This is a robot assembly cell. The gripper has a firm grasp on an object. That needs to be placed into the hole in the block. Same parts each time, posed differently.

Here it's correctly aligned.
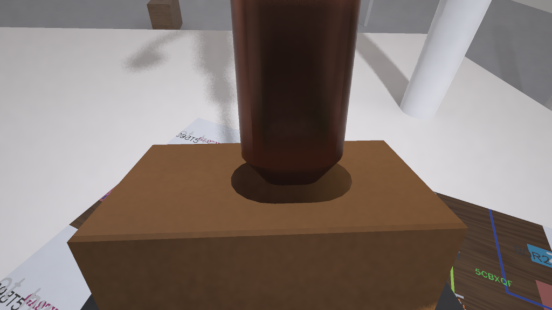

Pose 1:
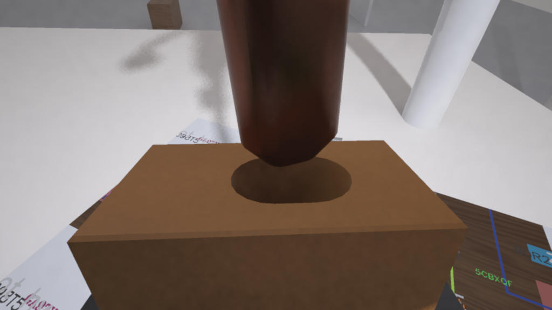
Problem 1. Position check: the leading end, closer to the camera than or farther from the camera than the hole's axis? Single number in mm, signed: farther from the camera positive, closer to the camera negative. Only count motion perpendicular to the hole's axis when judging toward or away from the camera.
2.8
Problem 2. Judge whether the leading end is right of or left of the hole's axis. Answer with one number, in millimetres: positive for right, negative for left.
-0.3
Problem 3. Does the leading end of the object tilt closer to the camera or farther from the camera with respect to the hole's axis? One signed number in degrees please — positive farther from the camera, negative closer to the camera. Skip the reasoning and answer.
11
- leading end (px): (290, 152)
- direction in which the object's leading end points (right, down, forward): [0.05, 0.79, 0.61]
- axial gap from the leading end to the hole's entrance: 2.7 mm

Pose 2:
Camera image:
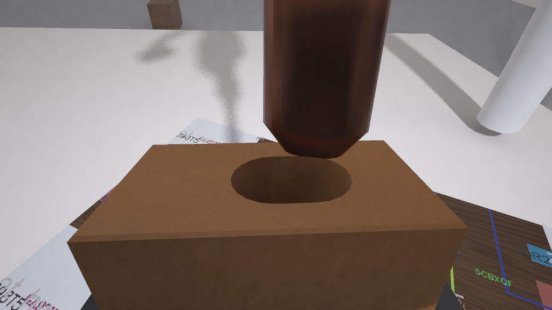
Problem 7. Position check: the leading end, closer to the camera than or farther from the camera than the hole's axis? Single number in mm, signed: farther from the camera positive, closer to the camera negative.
0.6
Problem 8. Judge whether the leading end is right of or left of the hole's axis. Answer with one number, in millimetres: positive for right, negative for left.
3.1
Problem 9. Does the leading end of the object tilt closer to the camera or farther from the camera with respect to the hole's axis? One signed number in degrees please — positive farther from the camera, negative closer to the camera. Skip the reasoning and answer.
-3
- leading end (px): (312, 149)
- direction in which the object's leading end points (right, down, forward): [-0.03, 0.91, 0.41]
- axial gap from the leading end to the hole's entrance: 4.5 mm

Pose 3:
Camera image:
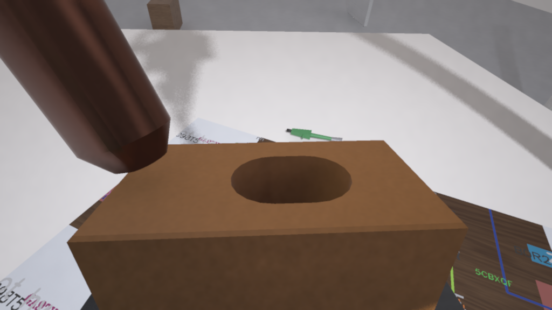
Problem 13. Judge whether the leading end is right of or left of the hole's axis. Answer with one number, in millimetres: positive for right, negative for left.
-21.3
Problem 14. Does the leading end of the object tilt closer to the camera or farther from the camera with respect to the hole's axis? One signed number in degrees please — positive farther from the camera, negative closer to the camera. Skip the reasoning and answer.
-7
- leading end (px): (140, 161)
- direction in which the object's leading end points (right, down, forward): [0.35, 0.85, 0.40]
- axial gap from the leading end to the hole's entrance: 3.7 mm

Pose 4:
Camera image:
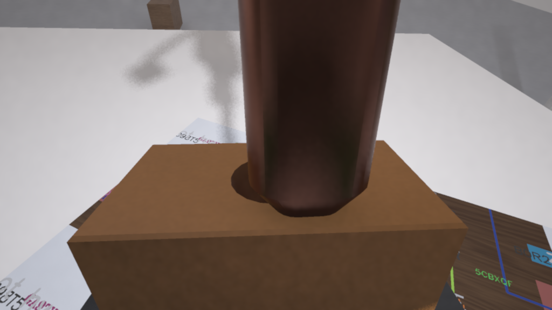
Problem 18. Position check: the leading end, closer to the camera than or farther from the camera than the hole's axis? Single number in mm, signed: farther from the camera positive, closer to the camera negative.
-6.5
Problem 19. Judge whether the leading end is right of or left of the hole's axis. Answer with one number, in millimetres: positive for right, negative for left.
2.3
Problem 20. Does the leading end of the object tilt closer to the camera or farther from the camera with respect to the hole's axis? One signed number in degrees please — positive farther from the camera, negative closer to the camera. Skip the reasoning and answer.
0
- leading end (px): (306, 202)
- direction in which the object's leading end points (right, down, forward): [0.00, 0.89, 0.45]
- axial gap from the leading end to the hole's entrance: 0.1 mm

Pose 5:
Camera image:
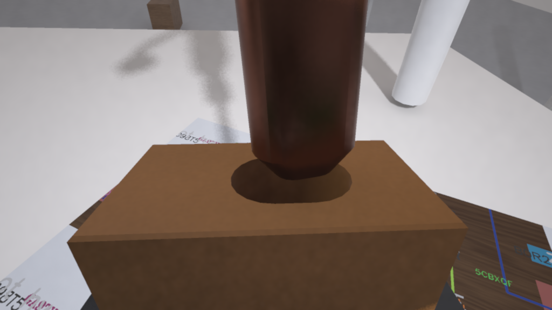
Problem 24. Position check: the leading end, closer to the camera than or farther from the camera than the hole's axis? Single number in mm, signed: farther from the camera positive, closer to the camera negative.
-0.2
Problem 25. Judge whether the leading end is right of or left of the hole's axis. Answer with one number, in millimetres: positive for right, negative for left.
1.8
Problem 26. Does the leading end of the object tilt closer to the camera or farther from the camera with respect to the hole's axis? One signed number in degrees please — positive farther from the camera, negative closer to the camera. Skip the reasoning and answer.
2
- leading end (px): (303, 167)
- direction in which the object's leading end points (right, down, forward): [0.05, 0.88, 0.48]
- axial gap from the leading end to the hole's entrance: 1.7 mm

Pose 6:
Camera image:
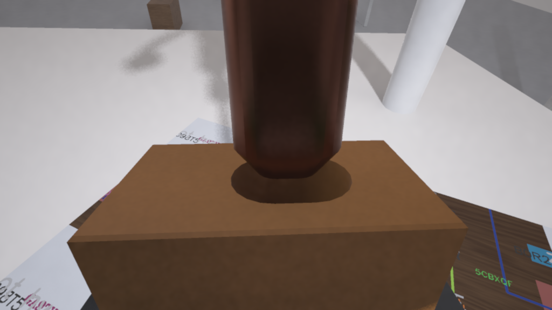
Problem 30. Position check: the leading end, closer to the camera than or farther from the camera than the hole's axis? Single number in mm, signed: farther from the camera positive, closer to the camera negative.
-1.5
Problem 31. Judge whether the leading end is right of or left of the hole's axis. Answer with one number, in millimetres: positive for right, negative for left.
-0.7
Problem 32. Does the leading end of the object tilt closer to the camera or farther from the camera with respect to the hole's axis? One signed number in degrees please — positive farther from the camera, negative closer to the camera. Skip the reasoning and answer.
0
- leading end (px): (286, 167)
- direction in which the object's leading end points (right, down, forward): [0.00, 0.89, 0.46]
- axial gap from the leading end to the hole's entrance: 2.4 mm

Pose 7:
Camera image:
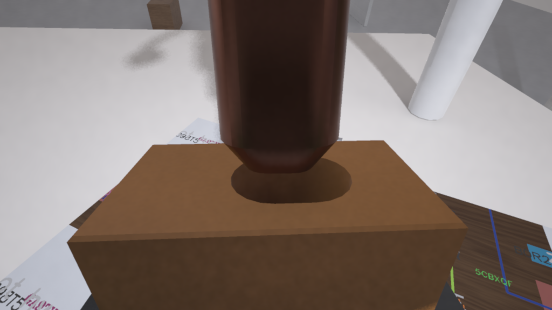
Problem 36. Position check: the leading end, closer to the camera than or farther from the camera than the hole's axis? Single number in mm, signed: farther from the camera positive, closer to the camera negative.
-4.3
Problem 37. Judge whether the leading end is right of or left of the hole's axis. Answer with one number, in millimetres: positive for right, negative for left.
-1.7
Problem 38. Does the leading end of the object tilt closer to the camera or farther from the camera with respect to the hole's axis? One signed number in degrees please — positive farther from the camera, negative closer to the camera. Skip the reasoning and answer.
-5
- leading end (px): (279, 163)
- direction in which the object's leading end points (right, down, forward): [0.00, 0.93, 0.38]
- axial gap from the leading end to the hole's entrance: 4.6 mm
